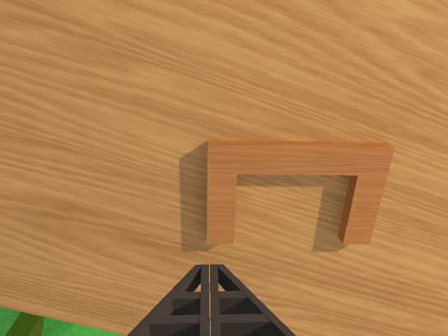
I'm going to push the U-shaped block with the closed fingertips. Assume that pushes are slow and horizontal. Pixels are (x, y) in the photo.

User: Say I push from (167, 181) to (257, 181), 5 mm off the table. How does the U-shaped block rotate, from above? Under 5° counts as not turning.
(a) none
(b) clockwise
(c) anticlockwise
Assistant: a
